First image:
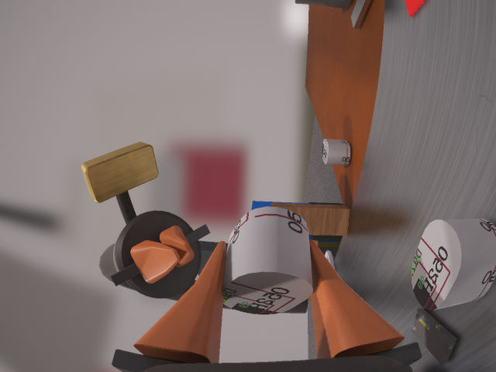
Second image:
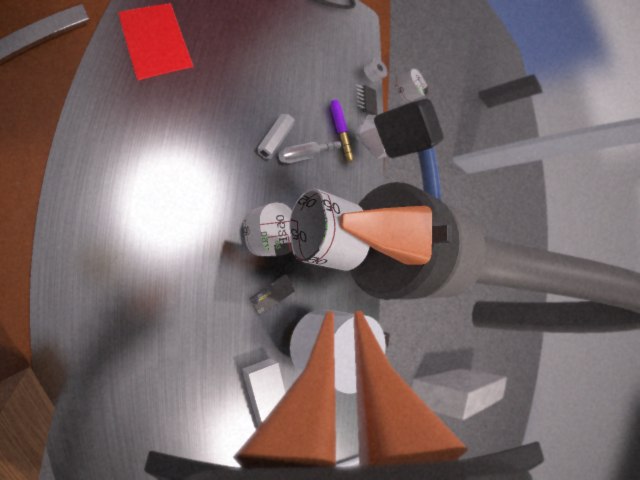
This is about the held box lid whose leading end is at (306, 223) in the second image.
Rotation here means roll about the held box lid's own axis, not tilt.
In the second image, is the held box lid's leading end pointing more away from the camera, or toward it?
Toward
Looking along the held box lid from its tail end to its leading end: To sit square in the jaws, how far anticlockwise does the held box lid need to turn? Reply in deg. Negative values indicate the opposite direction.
26
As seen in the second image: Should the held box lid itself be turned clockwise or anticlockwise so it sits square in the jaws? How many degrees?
26 deg clockwise
